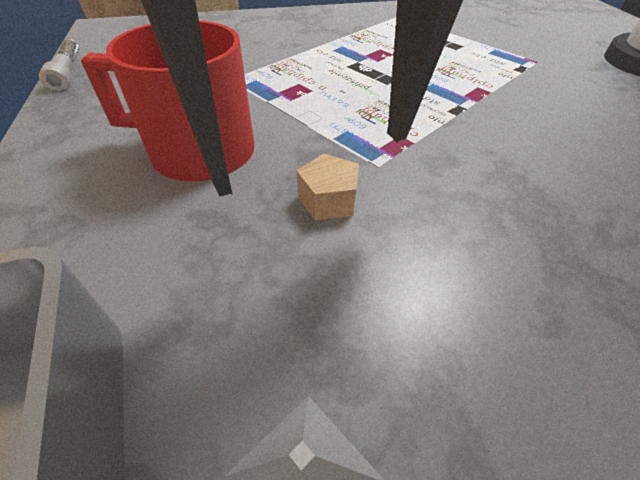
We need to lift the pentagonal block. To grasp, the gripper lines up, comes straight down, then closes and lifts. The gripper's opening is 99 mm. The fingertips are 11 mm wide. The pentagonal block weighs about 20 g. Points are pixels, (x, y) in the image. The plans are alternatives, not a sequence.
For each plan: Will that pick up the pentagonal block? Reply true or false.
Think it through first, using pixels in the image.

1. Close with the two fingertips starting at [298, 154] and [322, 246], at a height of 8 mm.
Way in: clear.
The fingers overlap it by 17 mm from their tips.
Width at the pads: 36 mm
Once gripped, the pads press on it about 20° from head-on.
Weight: about 20 g
Center of mass: [329, 187], 15 mm horizontally from the middle of where it's gripped
The pads can hold that.
Answer: true

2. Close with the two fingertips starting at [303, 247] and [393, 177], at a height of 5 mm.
Way in: clear.
The fingers overlap it by 20 mm from their tips.
They meet a corner or a slope.
That's too steep for friction to hold.
Answer: false
